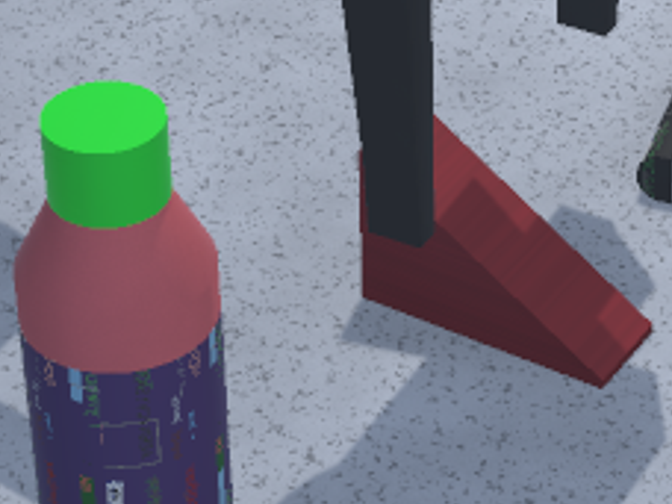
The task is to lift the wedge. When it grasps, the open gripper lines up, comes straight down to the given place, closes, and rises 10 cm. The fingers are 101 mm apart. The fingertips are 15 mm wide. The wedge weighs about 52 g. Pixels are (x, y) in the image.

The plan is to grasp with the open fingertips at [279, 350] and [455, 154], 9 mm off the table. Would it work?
Yes.
